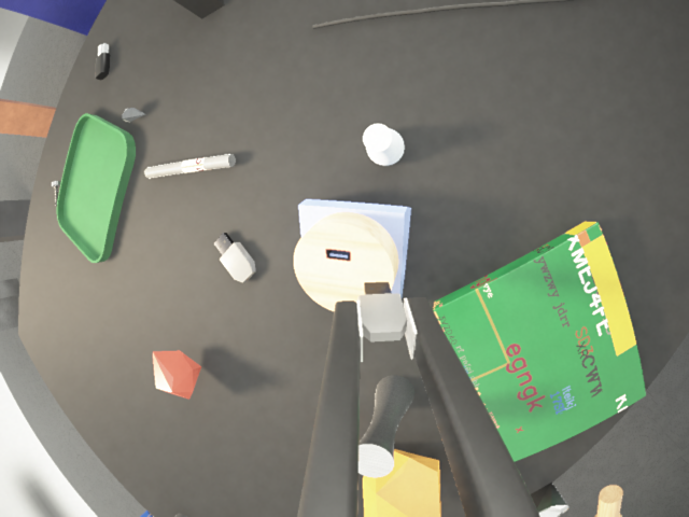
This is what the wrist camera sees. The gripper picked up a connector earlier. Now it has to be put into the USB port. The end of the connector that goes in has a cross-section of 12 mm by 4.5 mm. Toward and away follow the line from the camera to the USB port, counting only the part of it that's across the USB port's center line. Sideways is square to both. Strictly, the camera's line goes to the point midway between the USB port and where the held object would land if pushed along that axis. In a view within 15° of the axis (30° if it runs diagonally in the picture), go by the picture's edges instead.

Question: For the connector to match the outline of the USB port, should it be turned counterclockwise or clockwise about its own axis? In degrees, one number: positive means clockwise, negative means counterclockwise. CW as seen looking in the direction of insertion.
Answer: 0

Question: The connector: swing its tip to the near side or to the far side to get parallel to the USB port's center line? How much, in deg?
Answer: near side, 8 deg

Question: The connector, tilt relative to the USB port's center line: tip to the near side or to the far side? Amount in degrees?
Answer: far side, 8 deg

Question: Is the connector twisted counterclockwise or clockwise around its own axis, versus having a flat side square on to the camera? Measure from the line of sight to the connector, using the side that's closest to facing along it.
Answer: clockwise

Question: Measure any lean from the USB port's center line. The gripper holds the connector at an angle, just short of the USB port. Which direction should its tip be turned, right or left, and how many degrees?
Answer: Right, 17 degrees

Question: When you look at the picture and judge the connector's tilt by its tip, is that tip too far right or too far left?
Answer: The tip is too far left.
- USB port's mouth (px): (338, 254)
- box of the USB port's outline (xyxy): [326, 248, 350, 260]
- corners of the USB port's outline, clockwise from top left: (326, 248), (350, 251), (350, 260), (326, 257)
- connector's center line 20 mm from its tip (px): (381, 311)
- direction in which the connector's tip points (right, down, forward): [-0.02, -0.48, 0.88]
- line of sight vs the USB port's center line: 33 deg
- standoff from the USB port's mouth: 9.6 mm
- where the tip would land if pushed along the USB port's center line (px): (380, 275)
